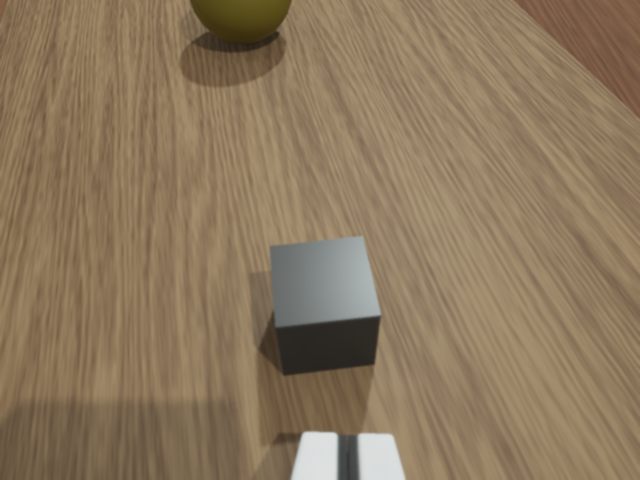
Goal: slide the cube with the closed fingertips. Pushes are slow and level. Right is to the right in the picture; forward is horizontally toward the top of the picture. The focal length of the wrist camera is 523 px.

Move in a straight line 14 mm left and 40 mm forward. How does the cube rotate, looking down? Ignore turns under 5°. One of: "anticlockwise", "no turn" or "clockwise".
clockwise

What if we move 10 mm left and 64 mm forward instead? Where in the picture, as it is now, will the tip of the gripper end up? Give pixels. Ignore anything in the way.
(307, 252)

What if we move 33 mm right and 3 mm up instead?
(490, 452)

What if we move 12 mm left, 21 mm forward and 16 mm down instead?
(302, 401)

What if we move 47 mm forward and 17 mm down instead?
(341, 326)
